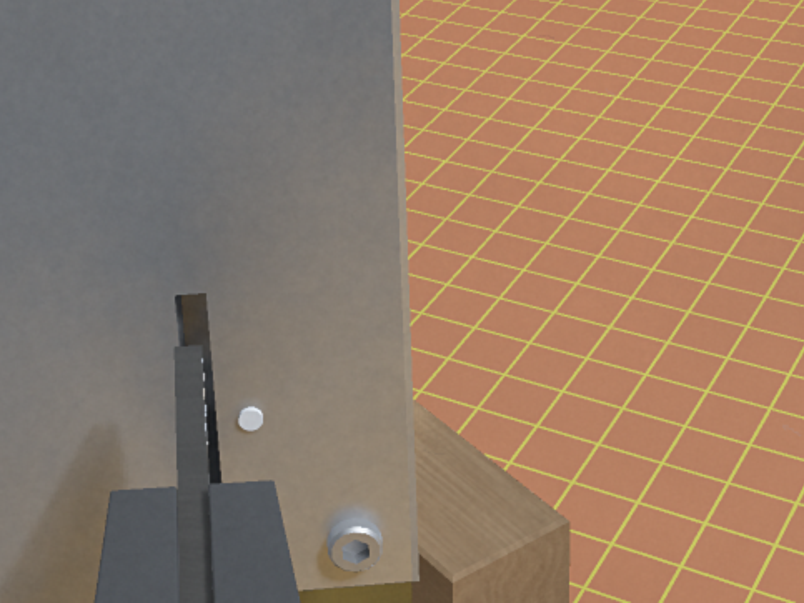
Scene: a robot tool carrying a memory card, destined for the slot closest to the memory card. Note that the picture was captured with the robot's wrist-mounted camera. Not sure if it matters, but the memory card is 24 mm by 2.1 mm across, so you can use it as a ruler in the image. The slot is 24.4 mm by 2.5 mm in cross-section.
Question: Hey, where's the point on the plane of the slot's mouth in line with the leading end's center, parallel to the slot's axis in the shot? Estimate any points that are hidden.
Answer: [194, 411]

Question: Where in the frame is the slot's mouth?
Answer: [201, 421]

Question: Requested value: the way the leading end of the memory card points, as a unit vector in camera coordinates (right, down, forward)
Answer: [-0.06, -0.44, 0.90]

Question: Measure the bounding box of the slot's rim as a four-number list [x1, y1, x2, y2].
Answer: [174, 292, 226, 542]

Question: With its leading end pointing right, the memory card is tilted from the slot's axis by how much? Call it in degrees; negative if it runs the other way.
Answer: -0.5

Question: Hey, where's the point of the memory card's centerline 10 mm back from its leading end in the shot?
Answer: [198, 561]

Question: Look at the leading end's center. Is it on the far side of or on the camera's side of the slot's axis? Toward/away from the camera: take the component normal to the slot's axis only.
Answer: camera's side

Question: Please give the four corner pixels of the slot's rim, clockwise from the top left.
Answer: [174, 295], [206, 292], [226, 539], [196, 542]

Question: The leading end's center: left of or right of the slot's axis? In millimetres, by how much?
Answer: 0.6 mm left

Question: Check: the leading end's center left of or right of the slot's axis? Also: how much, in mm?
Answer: 0.6 mm left

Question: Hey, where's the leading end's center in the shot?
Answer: [195, 468]

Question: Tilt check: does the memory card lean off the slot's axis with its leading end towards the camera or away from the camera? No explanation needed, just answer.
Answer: towards

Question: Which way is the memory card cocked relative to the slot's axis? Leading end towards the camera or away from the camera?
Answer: towards

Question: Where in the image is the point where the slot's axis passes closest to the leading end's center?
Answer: [202, 478]
